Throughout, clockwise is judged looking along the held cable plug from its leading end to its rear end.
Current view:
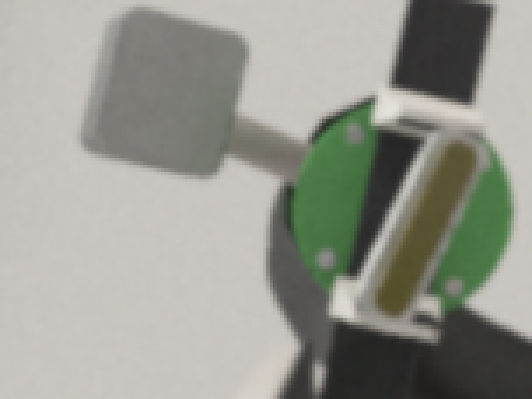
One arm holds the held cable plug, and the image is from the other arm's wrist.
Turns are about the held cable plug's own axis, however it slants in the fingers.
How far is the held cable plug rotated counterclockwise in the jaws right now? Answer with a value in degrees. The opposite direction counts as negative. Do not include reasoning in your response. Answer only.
-13
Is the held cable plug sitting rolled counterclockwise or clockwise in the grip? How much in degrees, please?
Clockwise, 13 degrees
